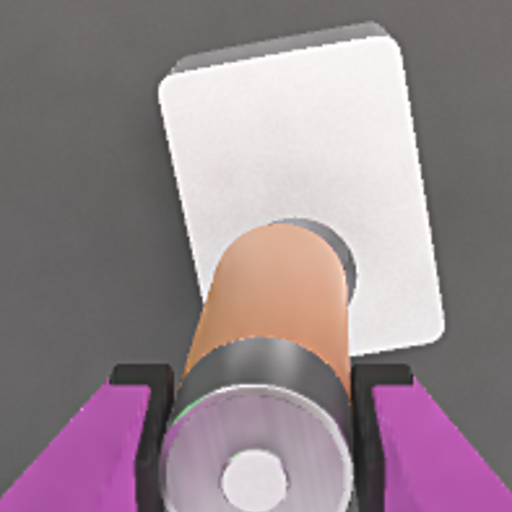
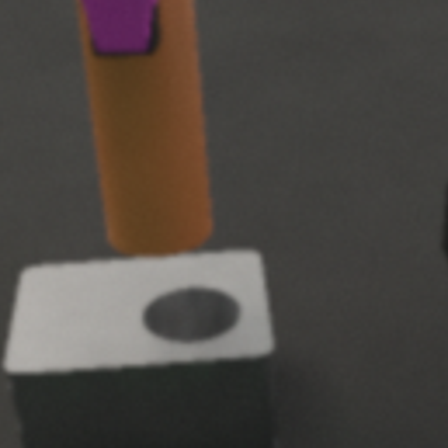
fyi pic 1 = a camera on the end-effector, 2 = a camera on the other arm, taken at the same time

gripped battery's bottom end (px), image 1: (279, 287)
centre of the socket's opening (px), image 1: (295, 277)
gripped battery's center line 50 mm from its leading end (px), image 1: (264, 407)
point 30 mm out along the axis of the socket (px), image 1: (296, 332)
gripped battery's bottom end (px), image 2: (159, 232)
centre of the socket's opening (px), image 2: (191, 313)
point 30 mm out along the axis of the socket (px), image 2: (180, 189)
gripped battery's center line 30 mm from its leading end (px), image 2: (145, 97)
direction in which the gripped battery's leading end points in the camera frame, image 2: [0.08, 0.86, 0.51]
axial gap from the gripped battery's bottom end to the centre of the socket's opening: 21.6 mm
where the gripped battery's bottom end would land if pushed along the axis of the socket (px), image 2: (169, 320)
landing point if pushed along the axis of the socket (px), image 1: (280, 252)

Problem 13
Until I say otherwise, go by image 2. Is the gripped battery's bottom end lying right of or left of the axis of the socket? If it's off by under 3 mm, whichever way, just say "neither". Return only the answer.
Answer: left

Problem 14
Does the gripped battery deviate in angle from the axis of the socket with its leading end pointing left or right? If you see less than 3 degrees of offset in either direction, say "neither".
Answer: neither

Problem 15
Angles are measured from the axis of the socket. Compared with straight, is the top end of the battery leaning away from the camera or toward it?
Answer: Toward

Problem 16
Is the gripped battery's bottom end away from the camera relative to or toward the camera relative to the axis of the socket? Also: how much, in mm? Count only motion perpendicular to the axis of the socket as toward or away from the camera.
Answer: toward, 1.5 mm
